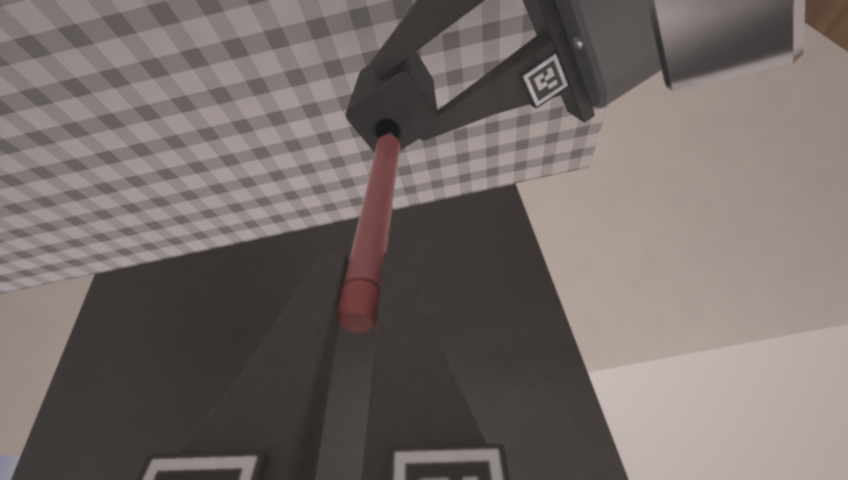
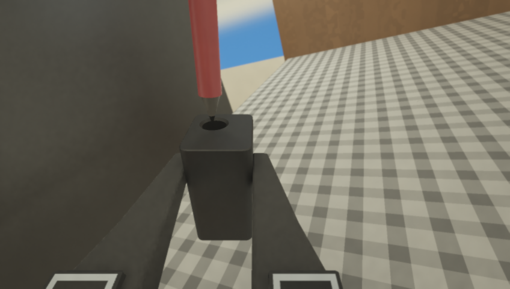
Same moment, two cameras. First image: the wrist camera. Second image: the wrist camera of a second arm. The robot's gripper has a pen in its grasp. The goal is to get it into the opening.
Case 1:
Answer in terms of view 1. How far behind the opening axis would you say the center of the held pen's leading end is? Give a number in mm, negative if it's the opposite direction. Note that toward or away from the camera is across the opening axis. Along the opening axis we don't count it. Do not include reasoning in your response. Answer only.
-1
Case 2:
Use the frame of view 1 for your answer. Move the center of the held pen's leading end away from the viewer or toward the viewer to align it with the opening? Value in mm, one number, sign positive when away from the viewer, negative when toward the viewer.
+1
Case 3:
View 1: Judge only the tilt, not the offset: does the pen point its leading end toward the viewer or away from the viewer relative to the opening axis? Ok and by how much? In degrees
0 deg
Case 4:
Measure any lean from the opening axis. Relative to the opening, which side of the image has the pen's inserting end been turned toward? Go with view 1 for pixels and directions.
Right
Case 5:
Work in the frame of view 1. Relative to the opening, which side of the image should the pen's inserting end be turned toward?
Left
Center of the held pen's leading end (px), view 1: (390, 132)
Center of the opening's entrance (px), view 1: (387, 132)
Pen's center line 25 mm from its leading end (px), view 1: (385, 162)
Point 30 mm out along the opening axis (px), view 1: (382, 168)
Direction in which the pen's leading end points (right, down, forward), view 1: [0.01, -0.66, 0.75]
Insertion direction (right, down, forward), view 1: [-0.02, -0.65, 0.76]
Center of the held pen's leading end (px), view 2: (212, 121)
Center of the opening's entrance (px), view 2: (214, 123)
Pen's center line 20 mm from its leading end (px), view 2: (208, 73)
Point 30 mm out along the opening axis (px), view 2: (206, 49)
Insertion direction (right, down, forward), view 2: [0.00, 0.85, 0.52]
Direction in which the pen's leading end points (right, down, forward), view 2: [-0.02, 0.87, 0.50]
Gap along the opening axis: 2 mm
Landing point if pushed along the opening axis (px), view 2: (212, 125)
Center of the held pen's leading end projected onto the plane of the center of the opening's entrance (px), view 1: (391, 130)
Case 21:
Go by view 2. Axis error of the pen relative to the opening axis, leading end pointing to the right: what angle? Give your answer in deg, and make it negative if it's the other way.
-1
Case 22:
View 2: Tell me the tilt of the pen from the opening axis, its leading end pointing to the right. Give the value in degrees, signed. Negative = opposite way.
-1
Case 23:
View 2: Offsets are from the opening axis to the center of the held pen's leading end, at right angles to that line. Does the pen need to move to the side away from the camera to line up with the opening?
Yes
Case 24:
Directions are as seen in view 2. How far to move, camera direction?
2 mm away from the camera.
